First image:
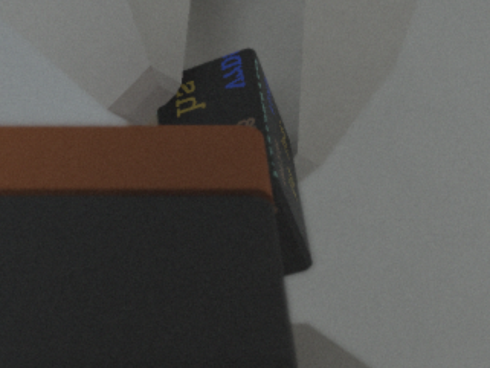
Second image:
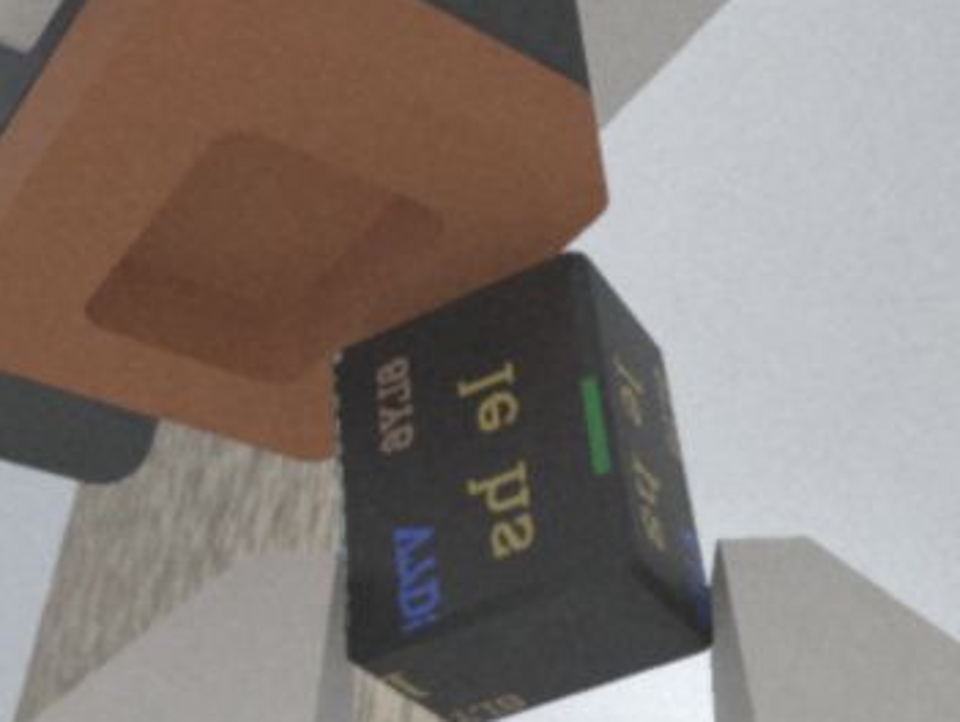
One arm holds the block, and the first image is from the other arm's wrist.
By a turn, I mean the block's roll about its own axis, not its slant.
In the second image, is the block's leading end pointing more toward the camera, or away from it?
away
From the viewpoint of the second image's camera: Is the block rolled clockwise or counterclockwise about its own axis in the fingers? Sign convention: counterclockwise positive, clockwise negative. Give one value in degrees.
27
